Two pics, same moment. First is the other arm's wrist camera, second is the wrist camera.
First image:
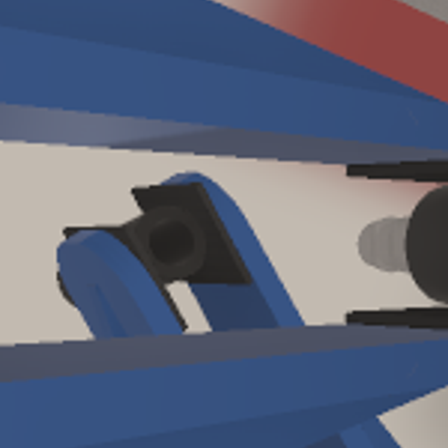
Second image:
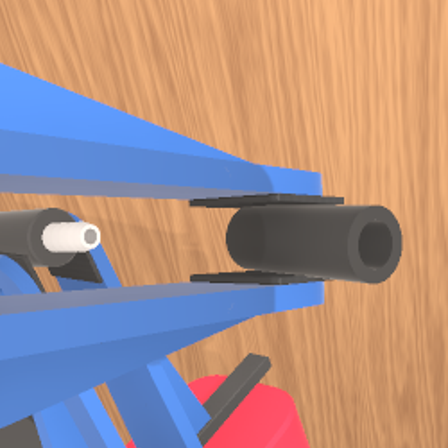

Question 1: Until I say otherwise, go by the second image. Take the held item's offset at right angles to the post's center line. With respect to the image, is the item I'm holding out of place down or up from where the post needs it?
down
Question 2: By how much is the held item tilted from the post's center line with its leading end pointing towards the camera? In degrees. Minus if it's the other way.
-12
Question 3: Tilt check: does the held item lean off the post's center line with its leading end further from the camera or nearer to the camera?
Further
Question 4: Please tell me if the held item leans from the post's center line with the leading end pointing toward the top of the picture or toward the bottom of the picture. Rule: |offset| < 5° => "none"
none
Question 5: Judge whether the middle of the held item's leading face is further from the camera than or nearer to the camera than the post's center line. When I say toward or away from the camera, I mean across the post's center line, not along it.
Further
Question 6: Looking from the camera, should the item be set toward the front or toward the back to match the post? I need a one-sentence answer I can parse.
It should be set toward the front.
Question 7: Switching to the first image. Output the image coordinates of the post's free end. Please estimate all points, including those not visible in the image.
(374, 244)
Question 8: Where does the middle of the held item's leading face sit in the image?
(172, 242)
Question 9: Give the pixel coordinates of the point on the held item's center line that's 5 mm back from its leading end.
(159, 248)
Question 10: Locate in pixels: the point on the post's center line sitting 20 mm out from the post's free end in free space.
(293, 244)
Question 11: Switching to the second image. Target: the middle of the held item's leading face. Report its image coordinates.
(251, 237)
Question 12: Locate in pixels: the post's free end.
(90, 236)
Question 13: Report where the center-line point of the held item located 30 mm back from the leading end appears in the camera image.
(353, 243)
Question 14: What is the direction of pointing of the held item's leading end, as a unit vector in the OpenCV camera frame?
[-0.64, -0.03, 0.77]
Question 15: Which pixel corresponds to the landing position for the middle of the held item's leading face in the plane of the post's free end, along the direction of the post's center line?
(93, 240)
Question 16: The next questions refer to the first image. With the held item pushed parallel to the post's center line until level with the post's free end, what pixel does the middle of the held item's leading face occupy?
(367, 242)
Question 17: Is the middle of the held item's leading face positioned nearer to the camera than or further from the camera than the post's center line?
Nearer
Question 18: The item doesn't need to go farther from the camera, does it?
Yes, it does.
